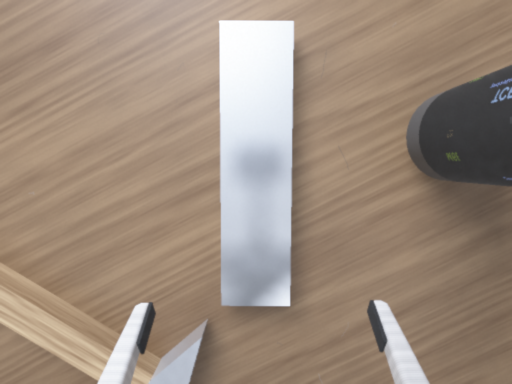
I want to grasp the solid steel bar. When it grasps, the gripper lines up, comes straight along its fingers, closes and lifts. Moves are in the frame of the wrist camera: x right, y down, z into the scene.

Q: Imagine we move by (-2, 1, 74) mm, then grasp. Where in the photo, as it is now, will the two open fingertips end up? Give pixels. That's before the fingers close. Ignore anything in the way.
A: (191, 263) and (320, 262)

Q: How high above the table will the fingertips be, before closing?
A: 8 mm

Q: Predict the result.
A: It swings in the fingers, since they grip too far from its center of mass.

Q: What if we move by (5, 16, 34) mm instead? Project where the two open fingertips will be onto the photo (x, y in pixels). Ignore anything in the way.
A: (188, 316) and (351, 314)

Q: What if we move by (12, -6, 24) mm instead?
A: (200, 272) and (377, 270)
